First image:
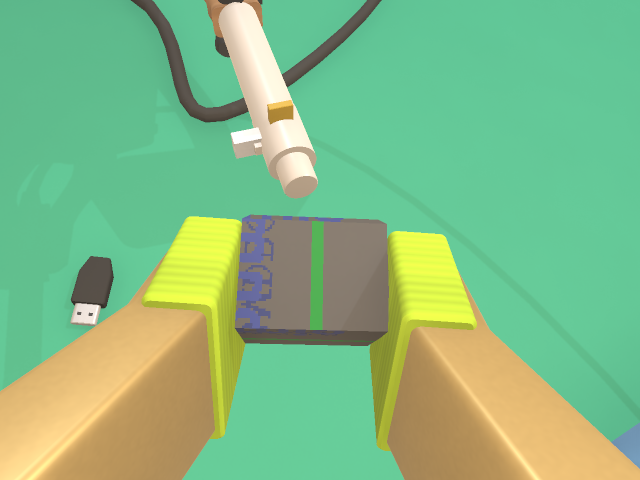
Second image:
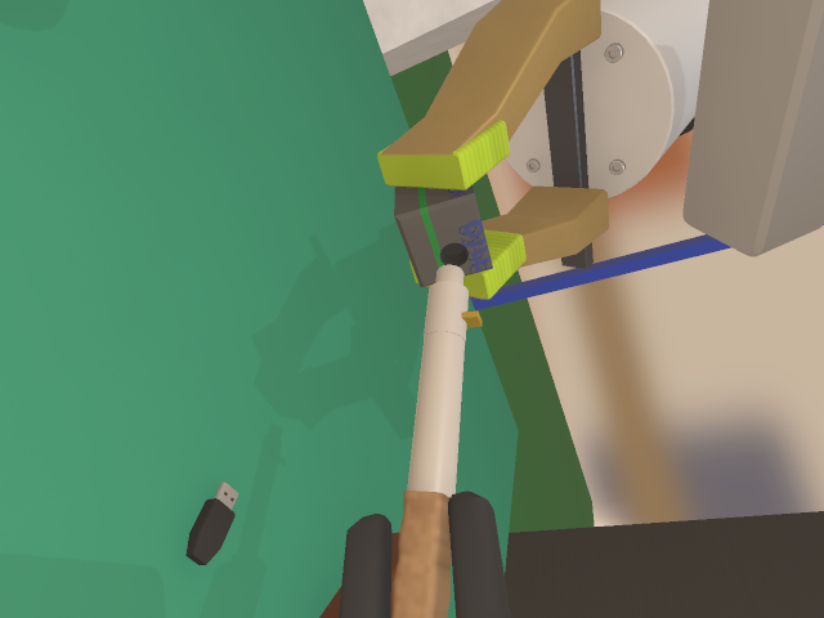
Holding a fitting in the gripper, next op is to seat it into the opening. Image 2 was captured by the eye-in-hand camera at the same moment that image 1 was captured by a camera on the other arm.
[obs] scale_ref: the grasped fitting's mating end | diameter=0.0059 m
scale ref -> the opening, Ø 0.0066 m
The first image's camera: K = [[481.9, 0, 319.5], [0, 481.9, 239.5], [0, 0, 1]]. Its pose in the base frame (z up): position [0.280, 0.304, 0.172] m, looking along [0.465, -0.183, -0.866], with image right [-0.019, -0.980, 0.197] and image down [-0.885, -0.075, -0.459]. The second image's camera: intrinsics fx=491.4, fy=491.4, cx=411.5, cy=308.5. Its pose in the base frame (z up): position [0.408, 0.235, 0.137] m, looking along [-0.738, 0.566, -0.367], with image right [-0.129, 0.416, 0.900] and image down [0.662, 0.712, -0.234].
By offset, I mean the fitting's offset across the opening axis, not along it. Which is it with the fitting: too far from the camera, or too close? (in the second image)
Too close to the camera, 1.1 mm.
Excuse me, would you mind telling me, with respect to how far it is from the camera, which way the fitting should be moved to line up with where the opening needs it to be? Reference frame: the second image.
Farther from the camera
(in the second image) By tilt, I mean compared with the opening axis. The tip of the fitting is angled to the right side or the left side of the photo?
It is angled to the right side.
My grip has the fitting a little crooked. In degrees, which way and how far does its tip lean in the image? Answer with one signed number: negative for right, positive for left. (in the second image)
-11°
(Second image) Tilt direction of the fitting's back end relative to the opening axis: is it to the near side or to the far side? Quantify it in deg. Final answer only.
far side, 20°
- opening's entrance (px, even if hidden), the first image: [292, 232]
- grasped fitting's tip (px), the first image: [301, 187]
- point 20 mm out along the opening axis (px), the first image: [296, 119]
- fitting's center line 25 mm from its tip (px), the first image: [263, 86]
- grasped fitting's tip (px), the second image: [450, 272]
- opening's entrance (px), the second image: [454, 255]
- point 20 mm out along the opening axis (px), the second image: [463, 308]
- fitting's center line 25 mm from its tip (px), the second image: [441, 380]
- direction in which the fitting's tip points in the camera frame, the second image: [0.11, -0.85, 0.51]
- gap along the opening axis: 8.3 mm
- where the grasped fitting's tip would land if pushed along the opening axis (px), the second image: [447, 252]
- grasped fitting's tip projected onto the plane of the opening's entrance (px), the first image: [300, 235]
